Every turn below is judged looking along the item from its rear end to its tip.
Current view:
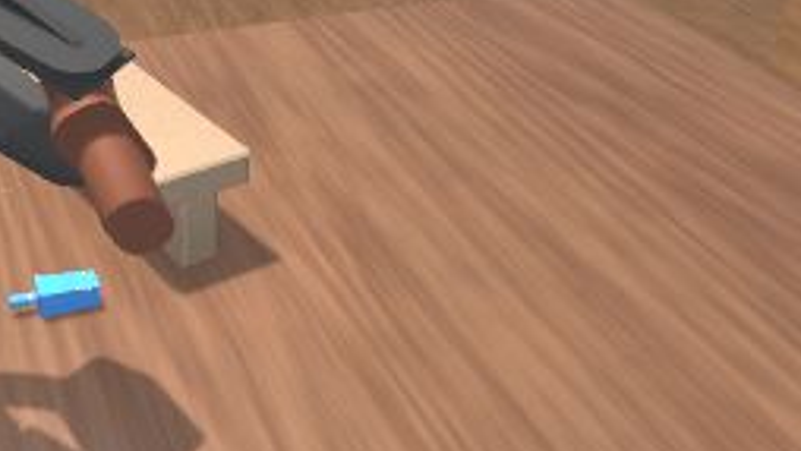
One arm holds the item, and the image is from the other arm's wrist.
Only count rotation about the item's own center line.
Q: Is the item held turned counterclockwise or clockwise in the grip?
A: Clockwise
